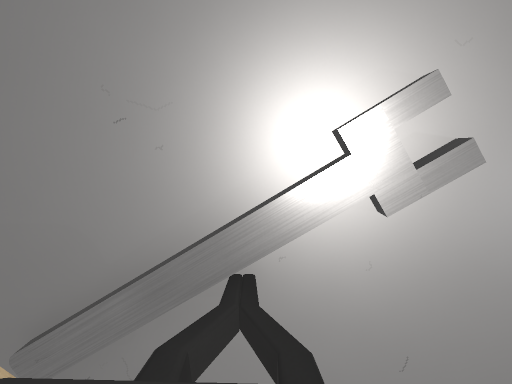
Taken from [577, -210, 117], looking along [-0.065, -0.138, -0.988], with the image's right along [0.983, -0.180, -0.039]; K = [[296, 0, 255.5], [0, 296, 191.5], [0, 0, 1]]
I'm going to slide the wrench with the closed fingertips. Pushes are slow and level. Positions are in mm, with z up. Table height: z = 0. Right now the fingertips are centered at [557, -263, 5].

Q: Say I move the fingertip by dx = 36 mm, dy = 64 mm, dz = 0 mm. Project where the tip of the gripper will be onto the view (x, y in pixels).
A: [307, 110]

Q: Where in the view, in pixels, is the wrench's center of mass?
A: [240, 242]

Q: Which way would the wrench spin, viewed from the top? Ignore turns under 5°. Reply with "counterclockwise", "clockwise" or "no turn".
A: counterclockwise
